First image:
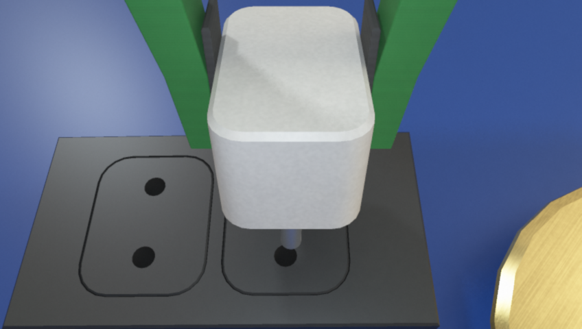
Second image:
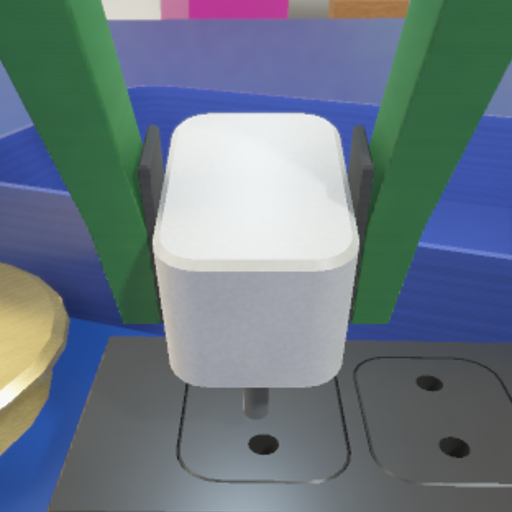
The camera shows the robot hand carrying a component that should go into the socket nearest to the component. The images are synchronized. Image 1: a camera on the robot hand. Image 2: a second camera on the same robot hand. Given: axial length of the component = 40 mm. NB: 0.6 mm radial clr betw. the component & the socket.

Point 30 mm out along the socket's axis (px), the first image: (280, 154)
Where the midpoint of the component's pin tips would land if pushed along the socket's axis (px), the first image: (291, 222)
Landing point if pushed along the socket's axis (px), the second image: (254, 406)
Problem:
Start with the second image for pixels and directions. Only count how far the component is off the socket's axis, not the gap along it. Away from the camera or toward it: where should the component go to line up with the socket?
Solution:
Toward it
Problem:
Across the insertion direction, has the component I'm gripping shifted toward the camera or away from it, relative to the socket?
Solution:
It has shifted away from the camera.
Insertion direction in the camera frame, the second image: [-0.02, 0.84, 0.55]
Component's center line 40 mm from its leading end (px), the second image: (255, 176)
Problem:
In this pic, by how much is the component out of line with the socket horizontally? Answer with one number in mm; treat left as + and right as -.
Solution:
+1.5 mm
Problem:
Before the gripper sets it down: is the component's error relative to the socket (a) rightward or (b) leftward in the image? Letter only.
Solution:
b
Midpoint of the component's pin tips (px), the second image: (255, 370)
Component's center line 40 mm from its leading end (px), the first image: (291, 59)
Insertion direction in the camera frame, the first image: [0.02, 0.51, 0.86]
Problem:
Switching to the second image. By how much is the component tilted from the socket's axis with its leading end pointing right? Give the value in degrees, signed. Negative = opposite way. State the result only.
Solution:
+1.0
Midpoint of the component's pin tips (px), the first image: (291, 207)
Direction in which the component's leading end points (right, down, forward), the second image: [0.00, 0.69, 0.72]
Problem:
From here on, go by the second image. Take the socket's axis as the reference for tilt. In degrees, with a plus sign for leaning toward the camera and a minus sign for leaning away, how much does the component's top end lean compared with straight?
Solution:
+13.1°
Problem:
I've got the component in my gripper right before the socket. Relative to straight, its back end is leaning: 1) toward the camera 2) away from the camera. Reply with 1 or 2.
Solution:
1
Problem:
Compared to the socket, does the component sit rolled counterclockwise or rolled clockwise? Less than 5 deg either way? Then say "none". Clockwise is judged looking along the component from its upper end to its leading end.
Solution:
none
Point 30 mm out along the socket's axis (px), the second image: (268, 266)
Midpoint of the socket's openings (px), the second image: (262, 410)
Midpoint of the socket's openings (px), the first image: (285, 218)
